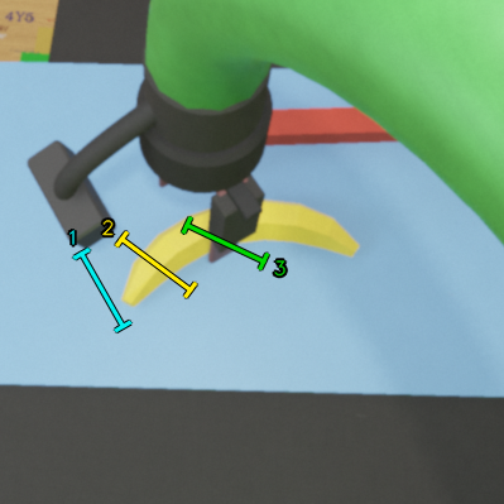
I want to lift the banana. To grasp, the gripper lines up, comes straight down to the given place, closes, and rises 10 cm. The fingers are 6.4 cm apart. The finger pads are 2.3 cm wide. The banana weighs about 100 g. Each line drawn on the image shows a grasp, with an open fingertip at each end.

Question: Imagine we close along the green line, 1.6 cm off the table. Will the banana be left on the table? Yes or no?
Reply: Yes
